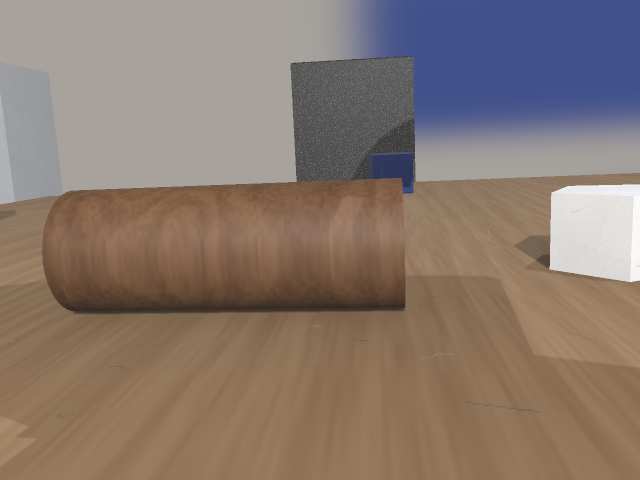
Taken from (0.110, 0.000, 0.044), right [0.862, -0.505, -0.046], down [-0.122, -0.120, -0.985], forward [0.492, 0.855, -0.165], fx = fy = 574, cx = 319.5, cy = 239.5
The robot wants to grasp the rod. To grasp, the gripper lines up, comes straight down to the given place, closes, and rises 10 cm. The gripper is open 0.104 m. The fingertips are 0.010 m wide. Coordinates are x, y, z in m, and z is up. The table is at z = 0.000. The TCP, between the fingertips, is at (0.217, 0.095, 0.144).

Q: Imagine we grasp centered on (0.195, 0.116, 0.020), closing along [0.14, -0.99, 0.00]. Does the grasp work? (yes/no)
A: no
